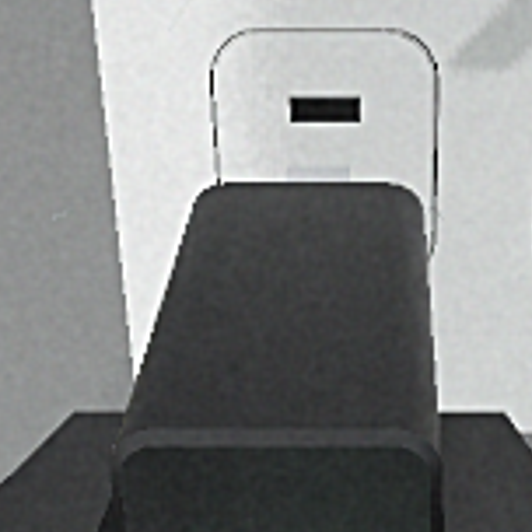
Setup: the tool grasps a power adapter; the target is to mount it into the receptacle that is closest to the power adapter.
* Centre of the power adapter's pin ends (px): (320, 230)
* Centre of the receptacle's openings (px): (326, 163)
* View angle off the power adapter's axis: 25°
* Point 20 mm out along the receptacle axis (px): (319, 238)
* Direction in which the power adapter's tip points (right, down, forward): [0.00, -0.48, 0.87]
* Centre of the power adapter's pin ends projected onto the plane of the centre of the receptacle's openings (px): (326, 164)
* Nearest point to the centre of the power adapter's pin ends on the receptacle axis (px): (320, 229)
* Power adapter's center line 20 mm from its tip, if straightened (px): (311, 327)
